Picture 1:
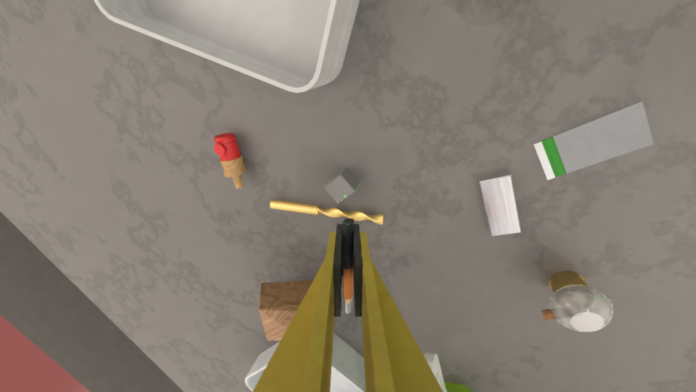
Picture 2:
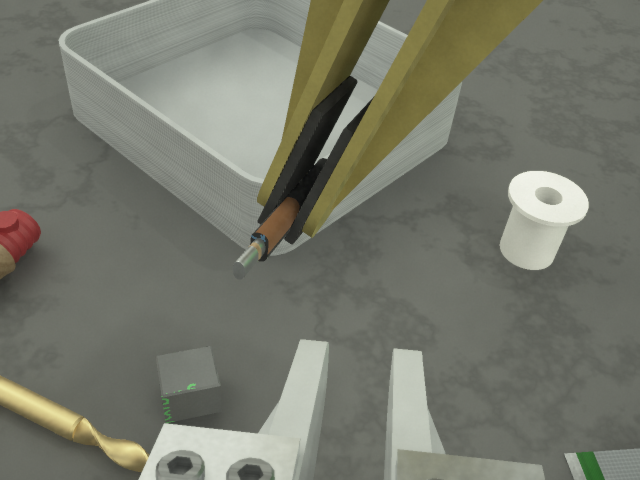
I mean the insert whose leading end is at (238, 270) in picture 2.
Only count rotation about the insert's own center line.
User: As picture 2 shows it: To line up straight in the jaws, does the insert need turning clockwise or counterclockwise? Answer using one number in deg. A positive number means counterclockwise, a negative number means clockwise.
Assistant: -17
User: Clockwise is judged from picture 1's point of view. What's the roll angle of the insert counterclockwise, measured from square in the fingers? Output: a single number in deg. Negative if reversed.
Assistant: -17
